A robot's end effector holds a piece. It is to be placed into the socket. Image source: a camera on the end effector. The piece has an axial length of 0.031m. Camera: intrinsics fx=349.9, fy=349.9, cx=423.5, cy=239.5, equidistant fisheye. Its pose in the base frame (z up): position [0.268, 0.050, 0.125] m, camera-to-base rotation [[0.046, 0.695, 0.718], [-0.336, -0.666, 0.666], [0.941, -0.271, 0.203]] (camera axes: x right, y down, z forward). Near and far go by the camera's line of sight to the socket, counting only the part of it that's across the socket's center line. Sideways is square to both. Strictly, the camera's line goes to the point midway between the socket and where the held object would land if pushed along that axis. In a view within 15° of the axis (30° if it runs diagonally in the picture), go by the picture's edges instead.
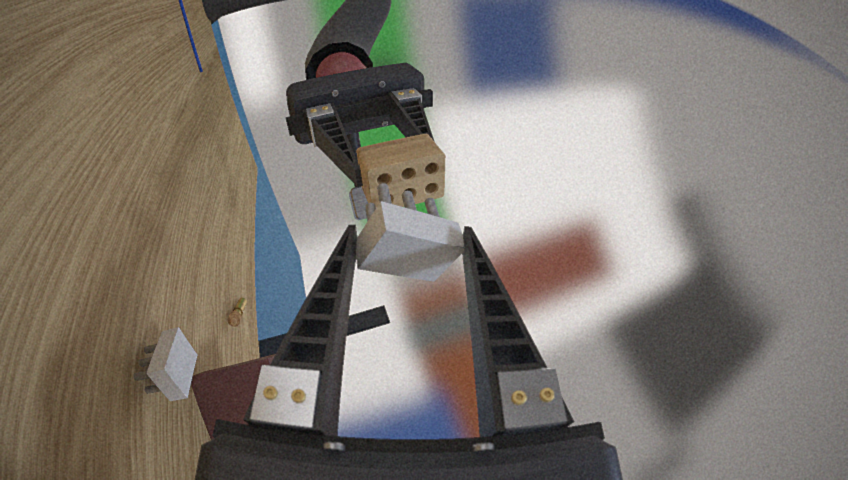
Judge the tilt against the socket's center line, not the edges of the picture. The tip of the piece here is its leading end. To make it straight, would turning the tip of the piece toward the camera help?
No

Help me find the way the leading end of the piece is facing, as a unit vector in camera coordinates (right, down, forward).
[-0.21, -0.77, 0.60]

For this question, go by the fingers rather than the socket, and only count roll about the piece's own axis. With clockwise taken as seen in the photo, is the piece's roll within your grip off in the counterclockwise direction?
No

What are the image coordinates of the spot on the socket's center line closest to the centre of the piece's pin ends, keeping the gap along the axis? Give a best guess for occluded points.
(419, 201)

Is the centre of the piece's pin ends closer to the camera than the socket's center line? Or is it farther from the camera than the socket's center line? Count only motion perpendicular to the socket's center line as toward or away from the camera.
closer

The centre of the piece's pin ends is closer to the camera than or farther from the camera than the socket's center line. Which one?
closer

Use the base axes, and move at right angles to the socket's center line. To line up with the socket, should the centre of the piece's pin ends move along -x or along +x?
+x

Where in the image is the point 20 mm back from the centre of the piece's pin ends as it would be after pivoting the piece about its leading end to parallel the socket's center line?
(415, 232)

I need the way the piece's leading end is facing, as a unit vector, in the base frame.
[-0.11, 0.98, 0.14]

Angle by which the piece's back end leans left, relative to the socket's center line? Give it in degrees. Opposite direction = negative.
11

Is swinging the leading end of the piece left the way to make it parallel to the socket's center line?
yes

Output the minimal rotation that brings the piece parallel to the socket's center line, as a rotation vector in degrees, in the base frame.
[-10, 0, -7]

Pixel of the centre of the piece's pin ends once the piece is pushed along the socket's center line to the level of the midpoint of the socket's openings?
(390, 186)

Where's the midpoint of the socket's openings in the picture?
(408, 184)

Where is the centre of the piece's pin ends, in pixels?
(400, 203)

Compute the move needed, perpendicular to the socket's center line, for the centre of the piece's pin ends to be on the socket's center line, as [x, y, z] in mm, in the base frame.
[1.9, 0.3, 8.9]

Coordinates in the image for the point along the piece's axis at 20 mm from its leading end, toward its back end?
(408, 238)

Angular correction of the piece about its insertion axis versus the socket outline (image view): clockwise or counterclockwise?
counterclockwise

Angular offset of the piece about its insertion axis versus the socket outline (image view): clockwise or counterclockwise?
clockwise
